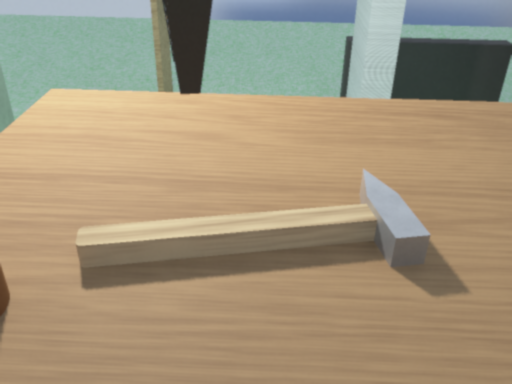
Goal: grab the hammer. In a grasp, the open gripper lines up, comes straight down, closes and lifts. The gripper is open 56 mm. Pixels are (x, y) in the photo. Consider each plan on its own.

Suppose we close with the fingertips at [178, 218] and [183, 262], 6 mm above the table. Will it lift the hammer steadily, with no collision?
No.

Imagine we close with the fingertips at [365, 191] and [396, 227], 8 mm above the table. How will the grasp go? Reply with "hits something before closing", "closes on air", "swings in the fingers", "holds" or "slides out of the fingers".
hits something before closing

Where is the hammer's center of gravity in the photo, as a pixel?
[368, 221]
